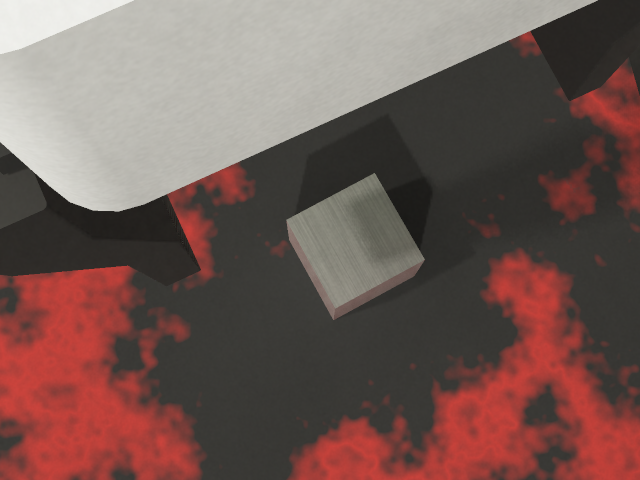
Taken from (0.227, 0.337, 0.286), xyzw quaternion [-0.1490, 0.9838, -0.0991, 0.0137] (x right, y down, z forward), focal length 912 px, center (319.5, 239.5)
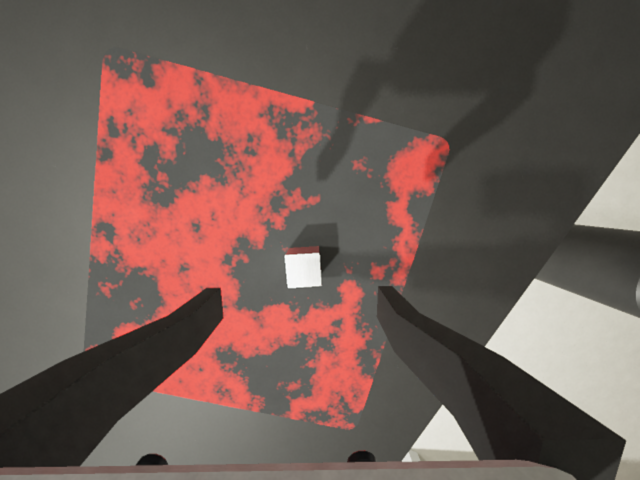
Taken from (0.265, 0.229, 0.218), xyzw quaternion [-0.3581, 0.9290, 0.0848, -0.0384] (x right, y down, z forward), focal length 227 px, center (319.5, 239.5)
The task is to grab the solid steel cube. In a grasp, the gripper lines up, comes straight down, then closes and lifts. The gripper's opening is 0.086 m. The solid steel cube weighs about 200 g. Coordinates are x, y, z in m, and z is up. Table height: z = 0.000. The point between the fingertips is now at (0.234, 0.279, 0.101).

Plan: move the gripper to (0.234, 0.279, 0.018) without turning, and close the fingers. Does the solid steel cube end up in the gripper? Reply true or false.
true

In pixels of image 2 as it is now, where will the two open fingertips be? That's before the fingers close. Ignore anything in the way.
(259, 261) and (353, 260)

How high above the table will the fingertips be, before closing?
0.018 m

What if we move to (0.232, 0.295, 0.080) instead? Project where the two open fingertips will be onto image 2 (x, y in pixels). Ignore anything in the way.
(222, 307) and (354, 306)

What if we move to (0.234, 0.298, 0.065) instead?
(226, 299) and (345, 298)
